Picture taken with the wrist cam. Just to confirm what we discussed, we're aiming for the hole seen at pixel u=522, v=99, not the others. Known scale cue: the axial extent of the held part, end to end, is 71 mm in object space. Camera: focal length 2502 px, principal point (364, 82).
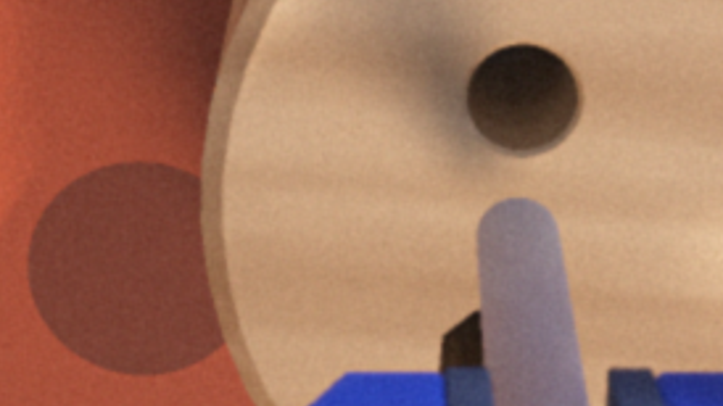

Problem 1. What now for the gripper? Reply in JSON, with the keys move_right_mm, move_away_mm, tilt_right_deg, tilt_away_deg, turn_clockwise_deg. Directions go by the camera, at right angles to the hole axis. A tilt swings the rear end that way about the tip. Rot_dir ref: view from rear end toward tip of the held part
{"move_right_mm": 2.2, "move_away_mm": -7.6, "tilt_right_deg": 1, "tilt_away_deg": 1, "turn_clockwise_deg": 0}
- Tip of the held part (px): (517, 237)
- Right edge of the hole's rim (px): (577, 88)
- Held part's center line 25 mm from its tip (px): (534, 375)
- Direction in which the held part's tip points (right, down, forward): [0.02, -0.26, 0.96]
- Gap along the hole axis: 6.5 mm
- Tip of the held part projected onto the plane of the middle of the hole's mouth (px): (512, 206)
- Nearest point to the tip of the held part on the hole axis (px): (528, 125)
